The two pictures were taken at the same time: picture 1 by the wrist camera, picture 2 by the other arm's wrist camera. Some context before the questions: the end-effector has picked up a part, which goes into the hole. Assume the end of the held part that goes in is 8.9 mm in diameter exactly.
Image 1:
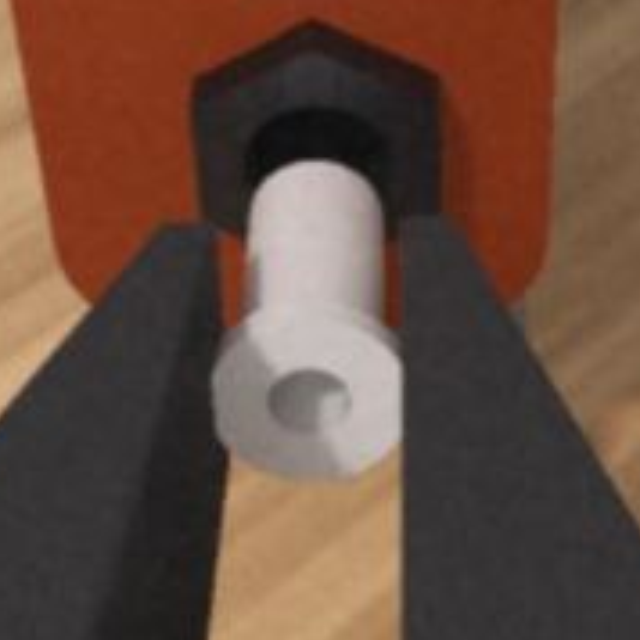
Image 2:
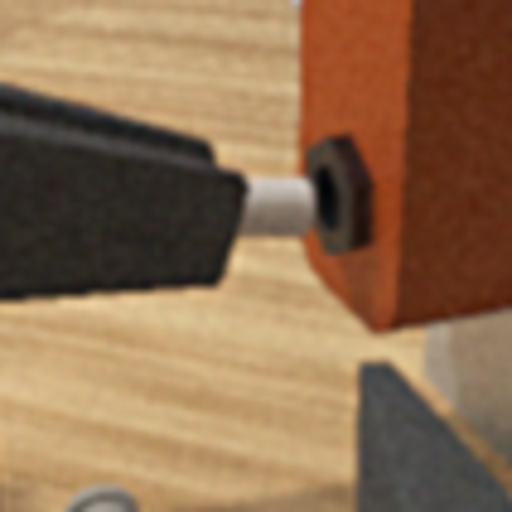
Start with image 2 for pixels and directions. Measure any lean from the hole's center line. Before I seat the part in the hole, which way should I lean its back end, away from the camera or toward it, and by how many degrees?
Away from the camera, by 4.3 degrees.
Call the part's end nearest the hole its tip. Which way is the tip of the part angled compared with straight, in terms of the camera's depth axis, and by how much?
Away from the camera, 4.3°
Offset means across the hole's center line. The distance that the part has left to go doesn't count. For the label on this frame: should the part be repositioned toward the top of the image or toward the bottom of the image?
Top
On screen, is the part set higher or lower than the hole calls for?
lower
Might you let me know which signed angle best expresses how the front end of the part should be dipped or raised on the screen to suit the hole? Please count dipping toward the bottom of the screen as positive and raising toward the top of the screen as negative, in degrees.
-7.7°
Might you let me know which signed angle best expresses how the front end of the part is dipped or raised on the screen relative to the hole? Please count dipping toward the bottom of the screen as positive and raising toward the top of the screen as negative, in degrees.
+7.7°
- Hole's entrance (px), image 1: (318, 166)
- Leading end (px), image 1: (316, 218)
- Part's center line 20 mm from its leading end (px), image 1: (310, 394)
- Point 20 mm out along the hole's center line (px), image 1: (310, 370)
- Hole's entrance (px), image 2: (326, 197)
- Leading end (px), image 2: (300, 208)
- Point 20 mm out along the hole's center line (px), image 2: (199, 216)
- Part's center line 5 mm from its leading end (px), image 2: (269, 208)
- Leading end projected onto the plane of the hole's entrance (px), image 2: (326, 204)
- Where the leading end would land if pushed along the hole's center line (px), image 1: (317, 179)
